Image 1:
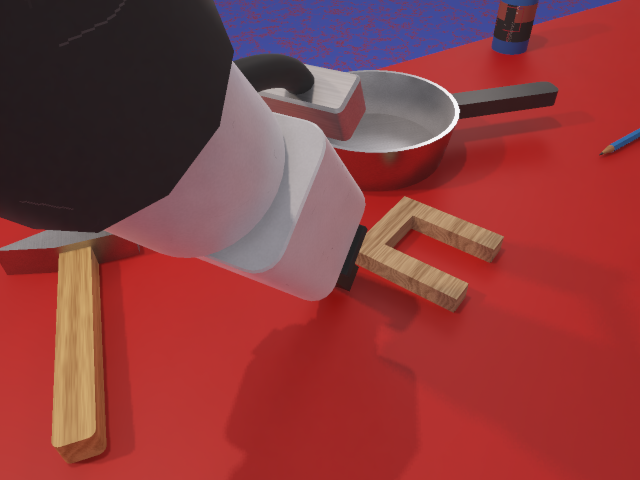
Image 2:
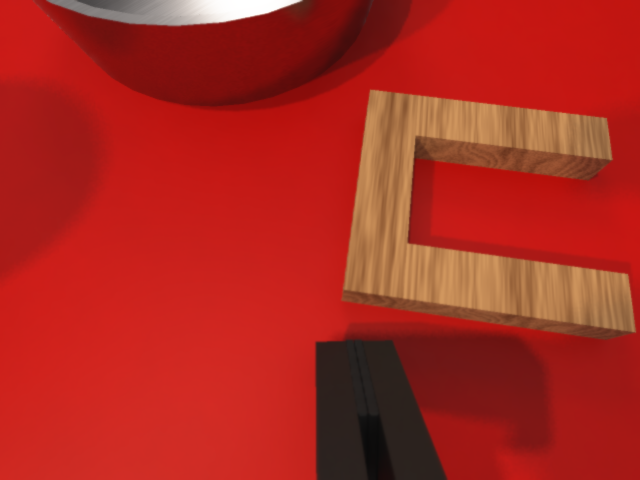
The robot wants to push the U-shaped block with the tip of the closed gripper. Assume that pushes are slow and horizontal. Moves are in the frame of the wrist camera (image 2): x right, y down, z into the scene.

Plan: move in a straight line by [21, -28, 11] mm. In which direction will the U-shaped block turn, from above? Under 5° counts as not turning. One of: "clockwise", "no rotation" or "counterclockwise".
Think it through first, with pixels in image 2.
The push goes from [353, 367] to [419, 265].
In image 2, it goes mostly up.
The center of mass is at [460, 203].
The push's line passes through the center of mass.
Pushing up, through the center of mass, slides it with almost no turn.
Answer: no rotation
